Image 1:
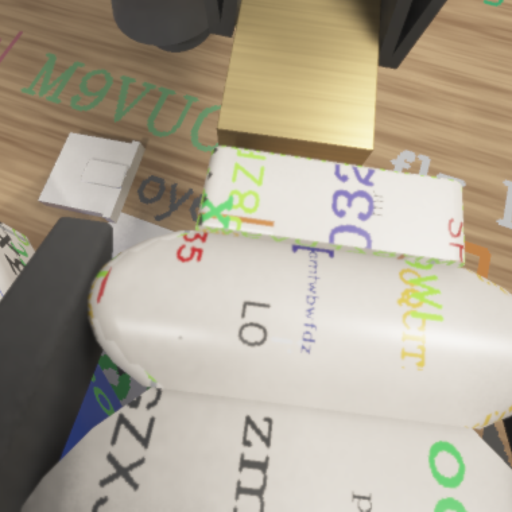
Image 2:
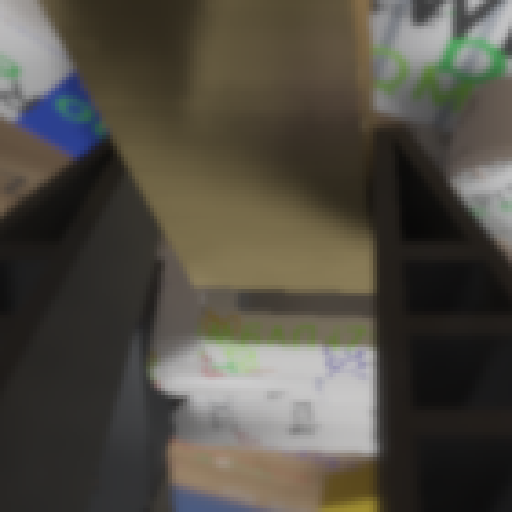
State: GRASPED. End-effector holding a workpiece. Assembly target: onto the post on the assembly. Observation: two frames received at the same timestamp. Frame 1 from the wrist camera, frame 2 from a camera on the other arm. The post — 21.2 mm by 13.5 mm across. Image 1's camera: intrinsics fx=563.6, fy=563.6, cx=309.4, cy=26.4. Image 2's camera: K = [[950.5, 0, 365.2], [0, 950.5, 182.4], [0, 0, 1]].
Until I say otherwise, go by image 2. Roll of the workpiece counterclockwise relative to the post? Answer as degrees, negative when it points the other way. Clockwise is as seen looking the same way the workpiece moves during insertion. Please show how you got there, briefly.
Across its leading end, its midline runs from (208, 254) to (461, 263)
Matched to the post, that would run from (208, 254) to (461, 263)
So it's rolled about 0°
Answer: 0

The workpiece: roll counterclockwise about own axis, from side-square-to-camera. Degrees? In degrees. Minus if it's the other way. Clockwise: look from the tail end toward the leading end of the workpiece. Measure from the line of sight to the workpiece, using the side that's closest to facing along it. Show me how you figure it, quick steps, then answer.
Across its leading end, its midline runs from (208, 254) to (461, 263)
Square to the camera, that would run from (207, 271) to (460, 246)
So it's rolled about 9° counterclockwise
Answer: 9

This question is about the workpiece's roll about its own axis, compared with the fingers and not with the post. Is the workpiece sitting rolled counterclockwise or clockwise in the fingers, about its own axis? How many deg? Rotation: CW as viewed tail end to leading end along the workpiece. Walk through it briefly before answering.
Across its leading end, its midline runs from (208, 254) to (461, 263)
Square in the fingers, that would run from (208, 254) to (461, 263)
So it's rolled about 0°
Answer: 0°

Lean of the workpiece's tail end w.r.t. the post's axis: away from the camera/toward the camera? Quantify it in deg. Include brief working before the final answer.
Leading end at (334, 258)
50 mm back along its center line: (347, 391)
If it were straight, that would be at (352, 368)
The difference has a component of 21.2 px toward the camera
At about 5.81 px/mm, that's 21.2 / 5.81 = 3.6 mm
Its tail end leans asin(3.6 / 50) = 4° that way, so its leading end points away from the camera
Answer: Toward, 4°

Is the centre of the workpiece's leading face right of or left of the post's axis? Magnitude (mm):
Right, 5.0 mm

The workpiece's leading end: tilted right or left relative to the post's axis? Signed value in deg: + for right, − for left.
2

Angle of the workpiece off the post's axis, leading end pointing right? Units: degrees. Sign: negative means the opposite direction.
2

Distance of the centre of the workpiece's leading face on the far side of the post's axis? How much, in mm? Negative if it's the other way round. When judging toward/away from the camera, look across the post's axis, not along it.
-2.1
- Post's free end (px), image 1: (291, 152)
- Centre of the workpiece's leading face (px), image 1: (326, 190)
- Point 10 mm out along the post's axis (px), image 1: (282, 225)
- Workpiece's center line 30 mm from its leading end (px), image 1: (301, 461)
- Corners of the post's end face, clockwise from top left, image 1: (216, 128), (374, 149), (355, 173), (219, 155)
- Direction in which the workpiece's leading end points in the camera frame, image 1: [0.11, -0.83, 0.55]
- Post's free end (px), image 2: (287, 236)
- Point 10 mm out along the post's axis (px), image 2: (295, 267)
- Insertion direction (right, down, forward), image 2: [-0.03, -0.45, -0.89]
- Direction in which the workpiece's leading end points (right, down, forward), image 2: [-0.02, -0.52, -0.86]
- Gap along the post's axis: 4.9 mm
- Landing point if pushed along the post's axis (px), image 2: (332, 243)
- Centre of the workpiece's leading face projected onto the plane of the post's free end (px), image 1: (329, 156)
